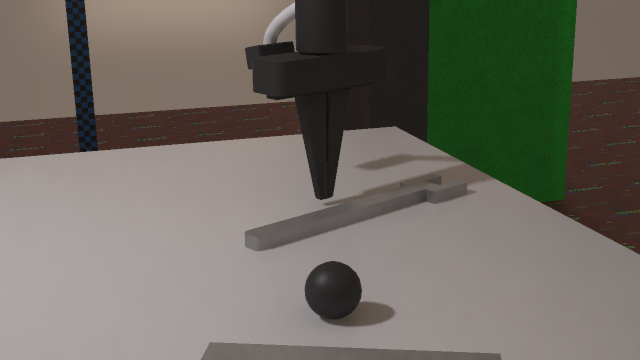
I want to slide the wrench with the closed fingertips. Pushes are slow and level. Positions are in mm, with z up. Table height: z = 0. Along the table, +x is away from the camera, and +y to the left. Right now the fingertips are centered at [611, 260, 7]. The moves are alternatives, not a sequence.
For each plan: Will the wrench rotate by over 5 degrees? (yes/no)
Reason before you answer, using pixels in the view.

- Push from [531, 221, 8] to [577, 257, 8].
Center of mass: [368, 207]
Path: [367, 221] to [328, 206]
Looking along the push, its line passes 33 mm left of the center of mass.
Pushing on the left turns it clockwise.
Answer: yes

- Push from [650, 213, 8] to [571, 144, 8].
Center of mass: [368, 207]
Path: [369, 185] to [444, 207]
Looking along the push, its line passes 49 mm left of the center of mass.
Pushing on the left turns it clockwise.
Answer: yes

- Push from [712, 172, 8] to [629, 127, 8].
Center of mass: [368, 207]
Path: [401, 169] to [453, 189]
Looking along the push, its line passes 102 mm left of the center of mass.
Pushing on the left turns it clockwise.
Answer: yes
